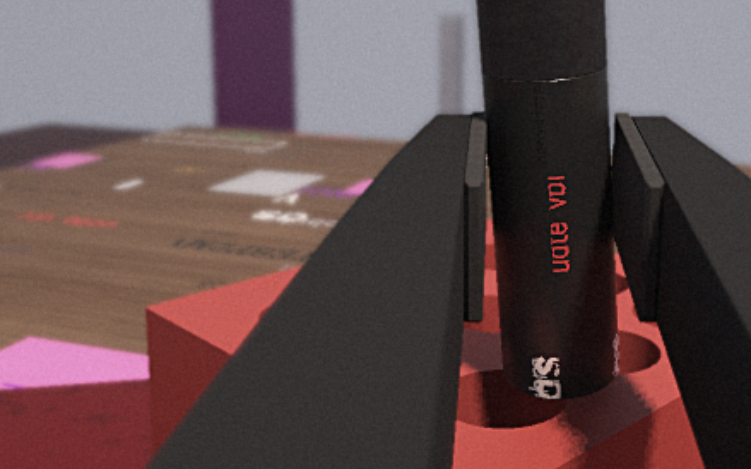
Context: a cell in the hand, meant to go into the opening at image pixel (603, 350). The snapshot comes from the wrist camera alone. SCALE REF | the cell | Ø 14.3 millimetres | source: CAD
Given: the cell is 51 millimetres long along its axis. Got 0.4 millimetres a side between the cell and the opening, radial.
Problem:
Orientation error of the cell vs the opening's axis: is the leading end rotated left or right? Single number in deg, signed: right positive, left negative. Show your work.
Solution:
Leading end at [561, 369]
30 mm back along its center line: [548, 135]
If it were straight, that would be at [565, 128]
The difference has a component of 16.4 px left
At about 8.58 px/mm, that's 16.4 / 8.58 = 1.9 mm
Its tail end leans asin(1.9 / 30) = 4° that way, so its leading end points right
Answer: 4
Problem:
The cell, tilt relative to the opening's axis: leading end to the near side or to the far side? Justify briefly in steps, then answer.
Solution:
If it were straight, the cell would be seen about 66° from end-on
It's seen about 59° from end-on
Its tail end leans 66 - 59 = 7° to the near side, so its leading end points to the far side
Answer: far side
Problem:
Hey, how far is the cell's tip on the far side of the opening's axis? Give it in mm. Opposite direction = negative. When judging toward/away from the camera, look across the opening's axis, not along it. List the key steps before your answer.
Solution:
Leading end at [561, 369], opening at [603, 350]
Gap along the axis ≈ 1.0 mm
Pushed straight in, it lands at [561, 376]
Its miss has a component of 28.6 px to the near side
Scale that way ≈ 3.27 px/mm
Offset = 28.6 / 3.27 = 8.7 mm
Answer: -8.7
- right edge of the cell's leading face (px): [619, 368]
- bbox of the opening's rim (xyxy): [546, 328, 661, 374]
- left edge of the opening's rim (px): [546, 347]
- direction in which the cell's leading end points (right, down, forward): [0.06, 0.96, 0.25]
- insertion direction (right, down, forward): [-0.01, 0.99, 0.14]
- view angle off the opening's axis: 67°
